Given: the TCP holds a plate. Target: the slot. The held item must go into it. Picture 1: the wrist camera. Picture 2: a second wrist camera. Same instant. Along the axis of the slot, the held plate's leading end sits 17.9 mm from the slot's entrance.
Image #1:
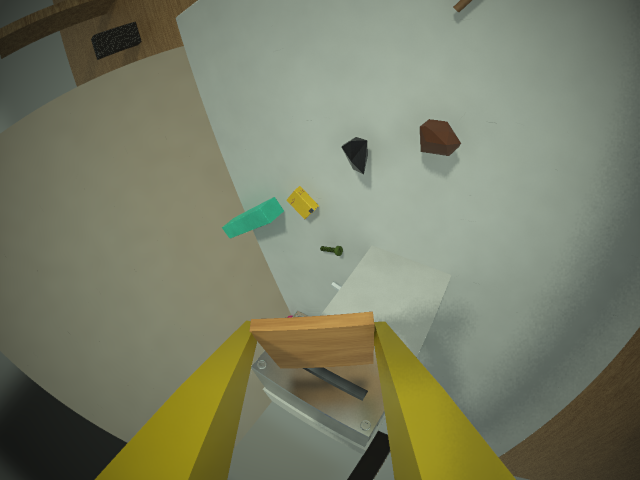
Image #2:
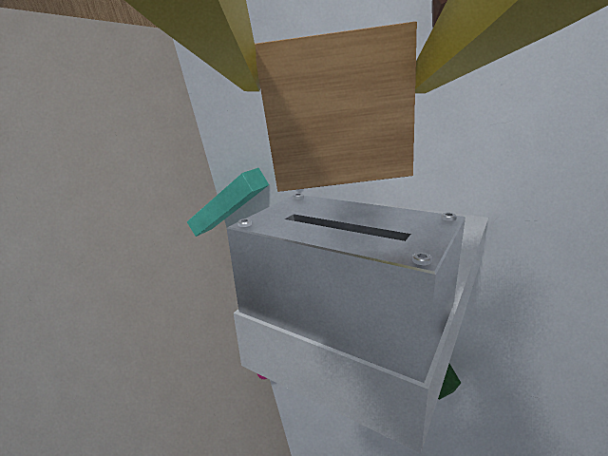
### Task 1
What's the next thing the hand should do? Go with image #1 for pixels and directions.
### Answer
Tilt the plate's rear end 5 degrees right and 4 degrees to the far side, pivoting on its leading end. Twist it 33 degrees clockwise, as seen from its rear end. Move the plate 0.001 m left and 0.001 m to the near side. Then push it straight in.
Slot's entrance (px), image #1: (326, 375)
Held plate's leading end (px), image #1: (326, 362)
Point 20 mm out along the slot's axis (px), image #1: (324, 362)
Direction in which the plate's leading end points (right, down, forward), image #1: [0.13, 0.67, 0.73]
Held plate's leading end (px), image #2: (343, 181)
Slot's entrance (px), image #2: (342, 226)
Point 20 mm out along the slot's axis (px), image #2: (342, 177)
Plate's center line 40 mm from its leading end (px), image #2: (335, 67)
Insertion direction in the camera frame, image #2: [0.05, 0.93, 0.38]
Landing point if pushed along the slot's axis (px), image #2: (344, 224)
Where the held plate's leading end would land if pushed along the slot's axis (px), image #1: (327, 374)
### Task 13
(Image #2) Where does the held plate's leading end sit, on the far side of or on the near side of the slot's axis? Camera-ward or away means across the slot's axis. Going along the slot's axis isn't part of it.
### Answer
Far side
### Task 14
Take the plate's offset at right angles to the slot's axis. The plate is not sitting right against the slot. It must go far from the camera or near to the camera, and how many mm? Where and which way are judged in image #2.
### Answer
Near to the camera, by 1 mm.
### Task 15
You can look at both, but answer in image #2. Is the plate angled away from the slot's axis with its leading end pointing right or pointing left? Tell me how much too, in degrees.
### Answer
Right, 3 degrees
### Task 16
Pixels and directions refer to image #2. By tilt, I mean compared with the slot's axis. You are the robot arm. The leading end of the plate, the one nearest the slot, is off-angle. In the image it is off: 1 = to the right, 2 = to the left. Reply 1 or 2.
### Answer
1
